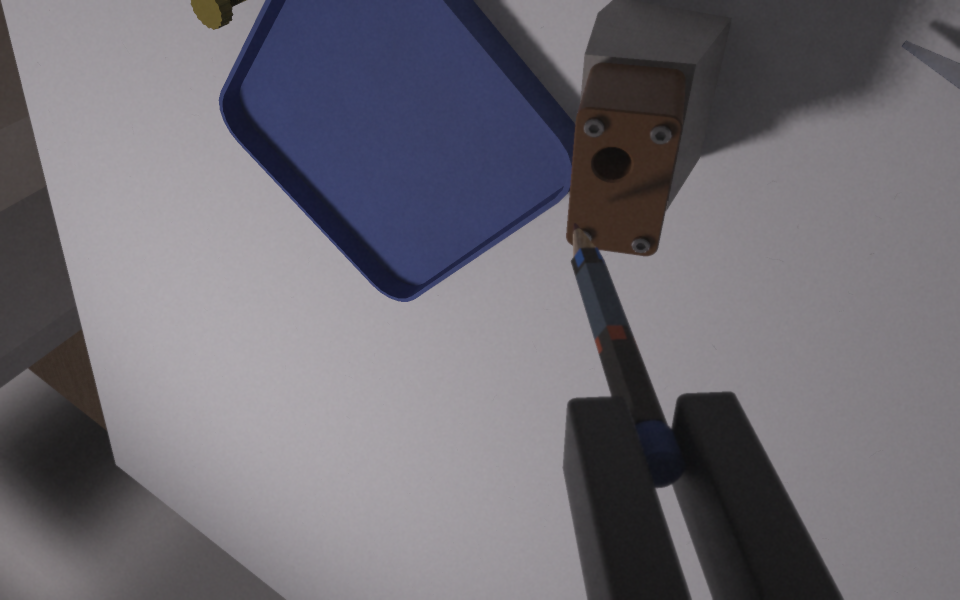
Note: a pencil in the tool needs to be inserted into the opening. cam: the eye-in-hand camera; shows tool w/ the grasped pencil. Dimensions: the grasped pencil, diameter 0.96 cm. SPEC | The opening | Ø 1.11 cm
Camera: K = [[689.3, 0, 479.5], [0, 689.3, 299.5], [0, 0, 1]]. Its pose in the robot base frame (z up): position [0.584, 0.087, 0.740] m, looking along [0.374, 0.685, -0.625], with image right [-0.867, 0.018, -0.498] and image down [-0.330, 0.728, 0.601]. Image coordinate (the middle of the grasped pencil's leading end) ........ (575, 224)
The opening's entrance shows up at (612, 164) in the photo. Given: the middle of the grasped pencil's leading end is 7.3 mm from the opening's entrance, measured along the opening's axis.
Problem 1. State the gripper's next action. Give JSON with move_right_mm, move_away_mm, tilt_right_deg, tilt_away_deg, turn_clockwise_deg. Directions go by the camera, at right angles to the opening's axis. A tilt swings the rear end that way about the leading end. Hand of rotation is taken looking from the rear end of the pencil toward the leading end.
{"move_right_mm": 6.9, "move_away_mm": -18.5, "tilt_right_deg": -15, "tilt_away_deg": 12, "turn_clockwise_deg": 0}

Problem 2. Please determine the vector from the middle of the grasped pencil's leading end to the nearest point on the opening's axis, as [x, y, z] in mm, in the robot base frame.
[-8.2, -17.8, -2.3]

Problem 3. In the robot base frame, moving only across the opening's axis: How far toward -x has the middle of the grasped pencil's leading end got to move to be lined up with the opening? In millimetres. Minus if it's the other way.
+8.2

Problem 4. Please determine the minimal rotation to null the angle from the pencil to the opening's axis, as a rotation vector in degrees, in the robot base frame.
[-10, 16, -3]
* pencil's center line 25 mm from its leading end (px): (589, 265)
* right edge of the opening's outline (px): (631, 168)
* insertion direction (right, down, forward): [0.24, -0.67, 0.70]
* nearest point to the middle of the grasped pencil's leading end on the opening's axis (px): (609, 178)
